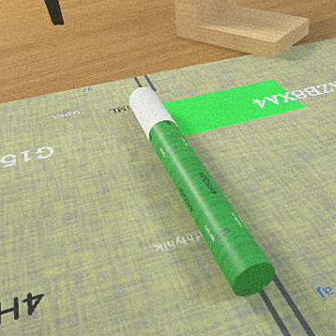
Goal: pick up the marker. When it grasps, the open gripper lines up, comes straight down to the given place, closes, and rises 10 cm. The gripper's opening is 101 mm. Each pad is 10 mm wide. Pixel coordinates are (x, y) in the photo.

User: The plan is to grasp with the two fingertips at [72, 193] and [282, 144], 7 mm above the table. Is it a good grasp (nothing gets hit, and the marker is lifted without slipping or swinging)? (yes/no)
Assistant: yes
